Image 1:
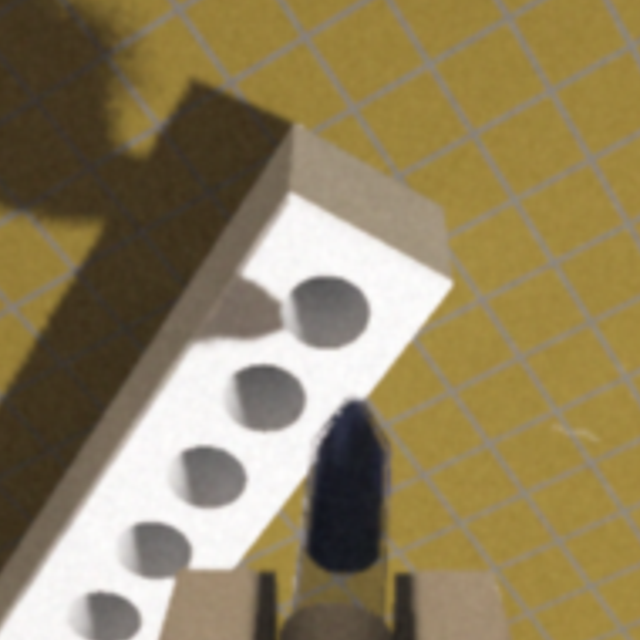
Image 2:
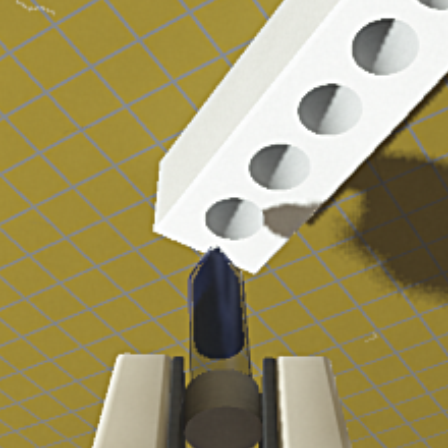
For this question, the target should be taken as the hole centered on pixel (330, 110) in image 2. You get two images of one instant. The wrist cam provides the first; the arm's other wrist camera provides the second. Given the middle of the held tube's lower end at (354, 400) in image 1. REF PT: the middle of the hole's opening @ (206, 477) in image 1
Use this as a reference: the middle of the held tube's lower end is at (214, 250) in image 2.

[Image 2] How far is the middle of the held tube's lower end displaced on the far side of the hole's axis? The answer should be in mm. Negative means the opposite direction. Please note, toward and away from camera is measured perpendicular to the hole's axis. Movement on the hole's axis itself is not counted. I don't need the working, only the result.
20.4
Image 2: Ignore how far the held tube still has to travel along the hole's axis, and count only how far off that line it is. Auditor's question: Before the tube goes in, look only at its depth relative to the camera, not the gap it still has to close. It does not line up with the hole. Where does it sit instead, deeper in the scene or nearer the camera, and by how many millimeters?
Deeper in the scene, 20.4 mm
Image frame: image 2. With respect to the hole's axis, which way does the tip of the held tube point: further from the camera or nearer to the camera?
Further
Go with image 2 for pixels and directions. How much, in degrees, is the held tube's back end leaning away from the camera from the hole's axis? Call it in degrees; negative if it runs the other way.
-8
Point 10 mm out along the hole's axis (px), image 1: (199, 527)
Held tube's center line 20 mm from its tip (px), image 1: (344, 528)
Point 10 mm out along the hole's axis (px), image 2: (335, 148)
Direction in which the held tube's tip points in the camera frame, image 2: [-0.05, -0.57, 0.82]
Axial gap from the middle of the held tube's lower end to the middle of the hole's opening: 12.3 mm
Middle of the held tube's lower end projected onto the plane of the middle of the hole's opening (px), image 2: (215, 202)
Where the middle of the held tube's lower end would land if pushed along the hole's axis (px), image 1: (354, 343)
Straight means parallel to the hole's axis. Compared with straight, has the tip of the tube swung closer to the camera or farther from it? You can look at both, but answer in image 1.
closer
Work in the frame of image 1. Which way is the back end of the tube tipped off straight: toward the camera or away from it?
The back end is tipped away from the camera.
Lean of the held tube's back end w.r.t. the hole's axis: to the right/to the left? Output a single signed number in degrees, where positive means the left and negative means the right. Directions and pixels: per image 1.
2
